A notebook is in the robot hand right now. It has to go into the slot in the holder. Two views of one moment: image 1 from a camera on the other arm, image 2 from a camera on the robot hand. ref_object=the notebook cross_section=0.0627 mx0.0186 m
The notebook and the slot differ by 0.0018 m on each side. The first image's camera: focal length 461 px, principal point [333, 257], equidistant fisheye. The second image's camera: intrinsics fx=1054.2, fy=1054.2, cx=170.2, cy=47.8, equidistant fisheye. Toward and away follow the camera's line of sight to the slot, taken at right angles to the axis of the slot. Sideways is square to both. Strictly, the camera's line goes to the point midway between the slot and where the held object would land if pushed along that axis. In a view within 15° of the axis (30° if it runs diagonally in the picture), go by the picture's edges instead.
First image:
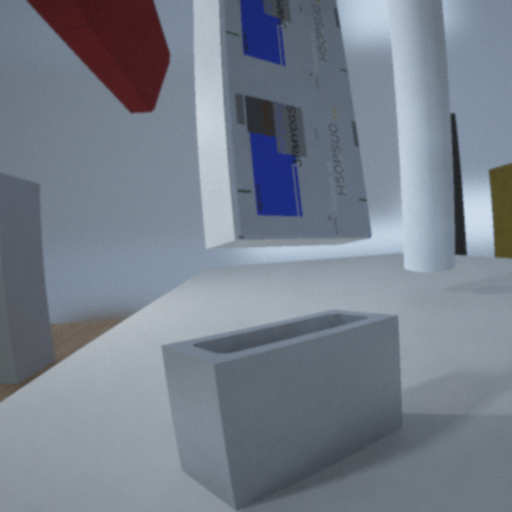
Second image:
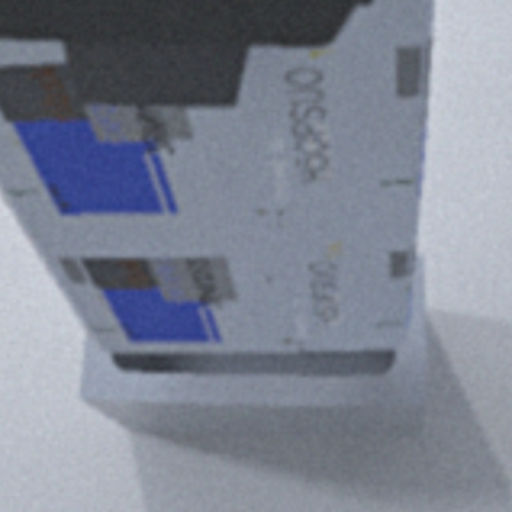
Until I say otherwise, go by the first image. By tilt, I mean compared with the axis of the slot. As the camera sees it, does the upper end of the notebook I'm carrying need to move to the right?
Yes
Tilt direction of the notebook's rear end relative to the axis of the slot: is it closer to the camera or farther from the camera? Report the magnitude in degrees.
7° farther
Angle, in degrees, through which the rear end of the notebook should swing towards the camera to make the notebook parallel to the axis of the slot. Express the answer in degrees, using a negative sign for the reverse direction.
+7
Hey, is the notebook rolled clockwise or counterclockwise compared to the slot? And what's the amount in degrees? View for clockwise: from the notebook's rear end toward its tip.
2° counterclockwise
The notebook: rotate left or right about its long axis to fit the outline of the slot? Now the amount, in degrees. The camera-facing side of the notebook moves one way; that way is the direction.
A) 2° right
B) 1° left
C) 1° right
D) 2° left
D
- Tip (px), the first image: [297, 242]
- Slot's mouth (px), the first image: [287, 330]
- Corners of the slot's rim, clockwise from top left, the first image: [188, 344], [332, 313], [373, 317], [222, 355]
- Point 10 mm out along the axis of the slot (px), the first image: [284, 302]
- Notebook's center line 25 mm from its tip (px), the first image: [289, 172]
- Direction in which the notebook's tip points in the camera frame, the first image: [0.13, 0.99, -0.07]
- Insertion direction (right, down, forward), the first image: [0.07, 1.00, 0.05]
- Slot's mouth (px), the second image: [252, 329]
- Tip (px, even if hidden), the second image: [251, 311]
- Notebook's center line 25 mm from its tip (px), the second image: [238, 260]
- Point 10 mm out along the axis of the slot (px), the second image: [245, 318]
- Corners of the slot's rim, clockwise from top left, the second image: [118, 282], [395, 282], [395, 375], [109, 371]
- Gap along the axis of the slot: 30.3 mm
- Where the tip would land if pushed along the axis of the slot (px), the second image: [269, 346]
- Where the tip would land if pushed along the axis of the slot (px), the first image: [303, 329]
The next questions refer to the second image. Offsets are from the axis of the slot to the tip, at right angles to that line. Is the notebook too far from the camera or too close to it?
Too close to the camera, by 5.7 mm.
